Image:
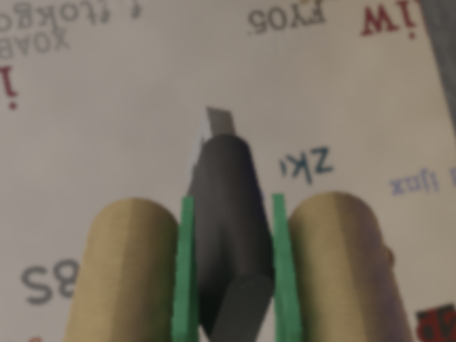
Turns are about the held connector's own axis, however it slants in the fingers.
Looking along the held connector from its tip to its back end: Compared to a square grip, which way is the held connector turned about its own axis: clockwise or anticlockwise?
anticlockwise

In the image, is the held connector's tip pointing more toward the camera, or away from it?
away

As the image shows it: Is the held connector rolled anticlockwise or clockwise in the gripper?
clockwise
